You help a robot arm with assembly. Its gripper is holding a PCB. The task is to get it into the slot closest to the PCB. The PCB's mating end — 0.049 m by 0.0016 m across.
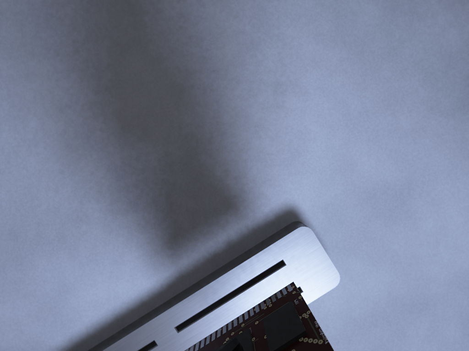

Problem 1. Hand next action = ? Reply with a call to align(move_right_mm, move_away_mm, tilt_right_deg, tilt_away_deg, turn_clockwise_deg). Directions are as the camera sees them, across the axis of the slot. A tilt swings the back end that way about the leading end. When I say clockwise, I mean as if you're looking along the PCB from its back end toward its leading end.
align(0.2, 0.1, -1, 0, 0)
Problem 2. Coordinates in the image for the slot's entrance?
(230, 296)
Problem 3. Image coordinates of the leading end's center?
(229, 324)
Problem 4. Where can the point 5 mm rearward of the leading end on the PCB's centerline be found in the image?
(229, 335)
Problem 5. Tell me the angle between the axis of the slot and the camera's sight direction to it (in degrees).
28°
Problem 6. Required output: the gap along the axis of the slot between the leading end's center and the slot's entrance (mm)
17 mm
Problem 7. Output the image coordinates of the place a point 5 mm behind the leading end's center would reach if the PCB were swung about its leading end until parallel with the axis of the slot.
(229, 335)
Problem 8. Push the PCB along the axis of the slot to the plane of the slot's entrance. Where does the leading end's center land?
(229, 296)
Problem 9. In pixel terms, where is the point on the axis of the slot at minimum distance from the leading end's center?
(230, 324)
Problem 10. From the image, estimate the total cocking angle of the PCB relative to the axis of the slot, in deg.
1°
